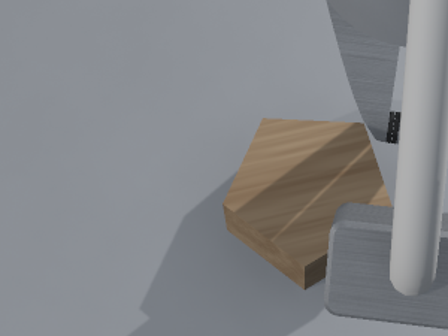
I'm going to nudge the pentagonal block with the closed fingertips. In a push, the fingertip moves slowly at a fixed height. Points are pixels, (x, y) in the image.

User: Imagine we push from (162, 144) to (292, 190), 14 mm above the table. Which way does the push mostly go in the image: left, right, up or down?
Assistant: right

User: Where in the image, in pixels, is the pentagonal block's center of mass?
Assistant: (309, 197)

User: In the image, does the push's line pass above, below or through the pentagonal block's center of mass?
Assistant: Through it

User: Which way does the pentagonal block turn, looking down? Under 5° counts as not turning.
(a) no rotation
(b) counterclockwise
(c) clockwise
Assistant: a
